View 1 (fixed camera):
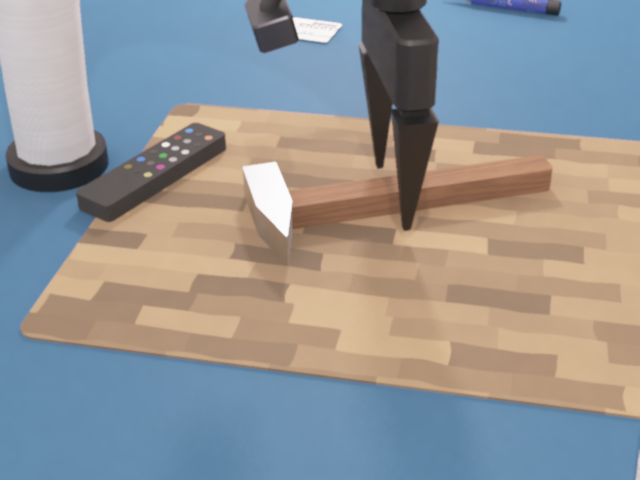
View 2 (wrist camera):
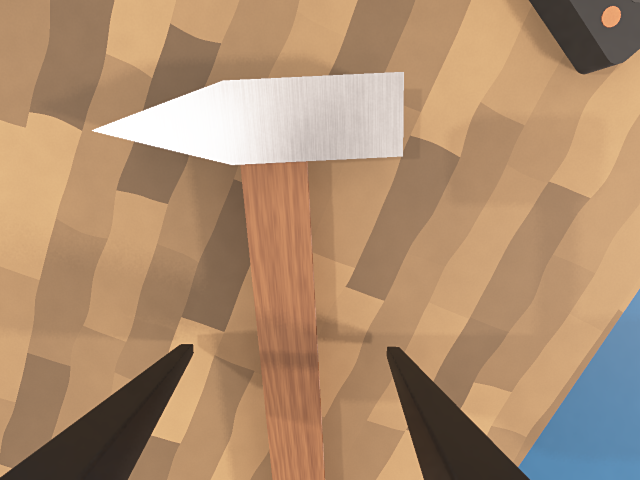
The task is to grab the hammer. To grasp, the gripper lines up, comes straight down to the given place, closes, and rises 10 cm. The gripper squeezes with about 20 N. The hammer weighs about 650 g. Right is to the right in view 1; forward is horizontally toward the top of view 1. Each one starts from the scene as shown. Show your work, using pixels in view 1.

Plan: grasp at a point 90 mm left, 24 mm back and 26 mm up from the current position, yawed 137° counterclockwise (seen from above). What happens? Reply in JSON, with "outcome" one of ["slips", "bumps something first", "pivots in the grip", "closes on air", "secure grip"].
Open fingertips: (250, 214) and (316, 161)
Their height above the table: 35 mm
Way in: clear.
Between the pads: nothing. They close 7 mm short of it.
Answer: {"outcome": "closes on air"}

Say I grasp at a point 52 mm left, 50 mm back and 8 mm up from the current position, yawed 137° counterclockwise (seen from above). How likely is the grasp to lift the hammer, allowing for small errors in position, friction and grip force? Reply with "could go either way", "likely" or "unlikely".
Open fingertips: (299, 251) and (362, 195)
Their height above the table: 17 mm
Way in: a finger hits the hammer at (364, 192).
Answer: unlikely

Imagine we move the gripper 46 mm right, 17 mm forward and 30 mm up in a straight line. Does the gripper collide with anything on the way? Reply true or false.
Path of the gripper's tip: (392, 196) to (446, 155)
Height above the table: 9 mm to 39 mm
Nothing is in the way.
Answer: false
